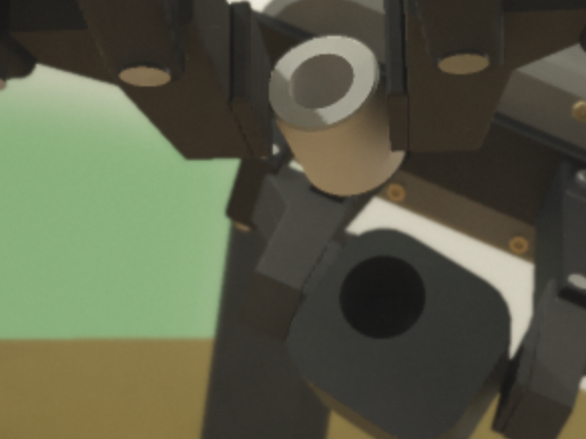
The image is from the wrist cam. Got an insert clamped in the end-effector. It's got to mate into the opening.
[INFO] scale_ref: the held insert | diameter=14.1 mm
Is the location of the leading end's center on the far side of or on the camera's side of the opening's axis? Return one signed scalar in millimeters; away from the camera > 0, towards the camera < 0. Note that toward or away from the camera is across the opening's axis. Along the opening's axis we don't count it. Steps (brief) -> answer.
Leading end at (353, 148), opening at (382, 296)
Gap along the axis ≈ 48.2 mm
Pushed straight in, it lands at (388, 260)
Its miss has a component of 32.6 px away from the camera
Scale that way ≈ 5.58 px/mm
Offset = 32.6 / 5.58 = 5.8 mm
Answer: +5.8
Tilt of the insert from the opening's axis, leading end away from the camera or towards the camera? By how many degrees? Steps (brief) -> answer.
If it were straight, the insert would be seen about 24° from end-on
It's seen about 37° from end-on
Its back end leans 37 - 24 = 13° away from the camera, so its leading end points towards the camera
Answer: towards, 13 degrees
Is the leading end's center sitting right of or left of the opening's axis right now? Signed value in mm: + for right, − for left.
+2.9
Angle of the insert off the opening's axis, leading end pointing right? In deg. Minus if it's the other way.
+5
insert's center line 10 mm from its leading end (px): (332, 104)
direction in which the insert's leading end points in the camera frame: [0.24, 0.47, 0.85]
